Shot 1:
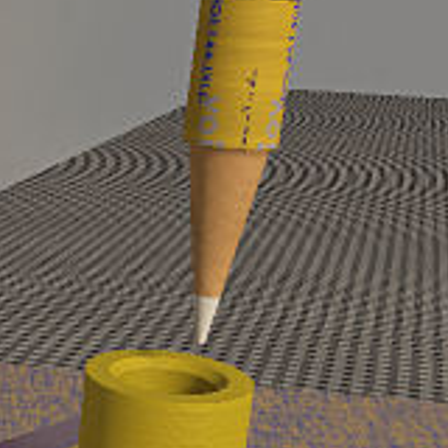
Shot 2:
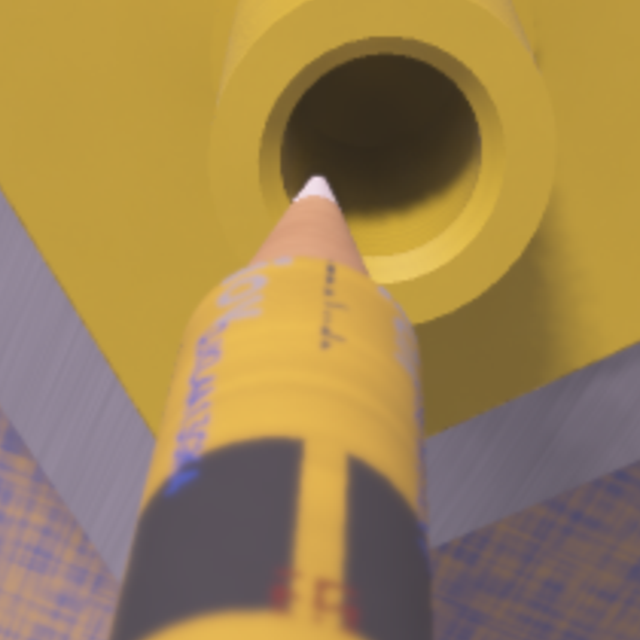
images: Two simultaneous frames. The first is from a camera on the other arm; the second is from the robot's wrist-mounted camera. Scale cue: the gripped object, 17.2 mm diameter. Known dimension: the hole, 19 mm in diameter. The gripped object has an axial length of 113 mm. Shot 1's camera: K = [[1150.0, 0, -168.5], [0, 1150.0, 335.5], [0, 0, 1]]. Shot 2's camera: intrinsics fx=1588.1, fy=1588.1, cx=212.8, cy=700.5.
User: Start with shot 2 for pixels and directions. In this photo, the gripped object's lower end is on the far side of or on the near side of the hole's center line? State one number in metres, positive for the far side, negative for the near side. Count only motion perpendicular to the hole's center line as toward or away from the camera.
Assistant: -0.0007
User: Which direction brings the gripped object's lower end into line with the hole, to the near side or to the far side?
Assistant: far side
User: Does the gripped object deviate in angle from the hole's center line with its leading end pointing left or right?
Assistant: right
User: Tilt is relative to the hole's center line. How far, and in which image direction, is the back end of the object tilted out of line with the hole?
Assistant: 2° to the left
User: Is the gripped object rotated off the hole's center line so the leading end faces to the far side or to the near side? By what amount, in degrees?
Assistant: near side, 1°
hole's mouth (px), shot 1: [168, 374]
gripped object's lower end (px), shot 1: [199, 342]
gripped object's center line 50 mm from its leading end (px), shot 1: [238, 83]
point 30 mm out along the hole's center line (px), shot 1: [185, 225]
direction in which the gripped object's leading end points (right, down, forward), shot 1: [-0.05, 0.96, 0.28]
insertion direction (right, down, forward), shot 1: [-0.02, 0.95, 0.30]
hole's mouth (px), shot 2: [381, 165]
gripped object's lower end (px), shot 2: [317, 186]
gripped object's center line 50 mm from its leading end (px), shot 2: [291, 447]
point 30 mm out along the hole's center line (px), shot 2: [392, 287]
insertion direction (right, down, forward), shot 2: [0.06, -0.59, 0.81]
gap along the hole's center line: 0.0066 m
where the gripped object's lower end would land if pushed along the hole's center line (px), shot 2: [317, 163]
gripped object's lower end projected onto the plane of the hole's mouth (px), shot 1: [195, 373]
